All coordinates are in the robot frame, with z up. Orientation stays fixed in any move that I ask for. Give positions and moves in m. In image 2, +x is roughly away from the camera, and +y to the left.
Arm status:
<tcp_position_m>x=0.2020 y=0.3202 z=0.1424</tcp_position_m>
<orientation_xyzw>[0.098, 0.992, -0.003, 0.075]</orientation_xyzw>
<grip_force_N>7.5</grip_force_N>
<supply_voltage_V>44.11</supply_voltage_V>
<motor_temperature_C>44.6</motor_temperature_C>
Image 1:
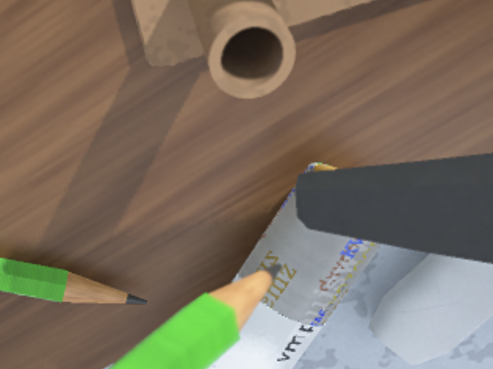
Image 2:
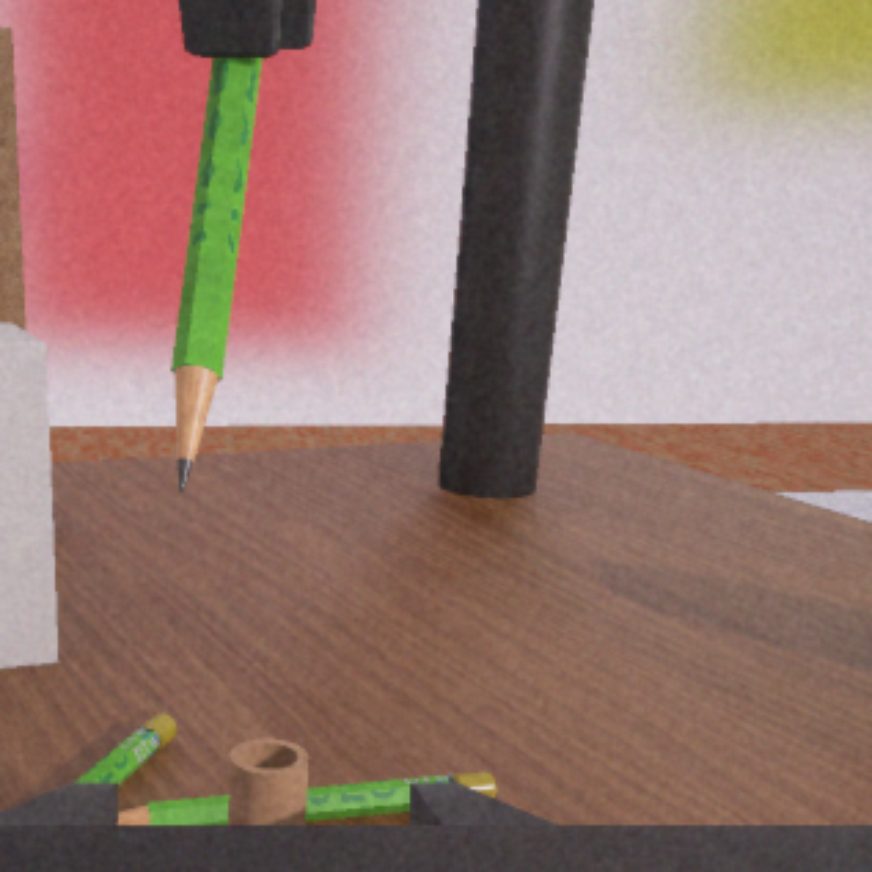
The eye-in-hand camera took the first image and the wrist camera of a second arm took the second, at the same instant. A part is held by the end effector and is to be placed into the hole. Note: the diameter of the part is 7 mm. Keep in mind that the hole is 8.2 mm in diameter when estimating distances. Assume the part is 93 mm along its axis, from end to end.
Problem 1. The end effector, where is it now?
x=0.2020 y=0.3202 z=0.1424

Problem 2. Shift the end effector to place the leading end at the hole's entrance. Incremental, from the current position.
x=-0.0024 y=-0.0130 z=-0.0377
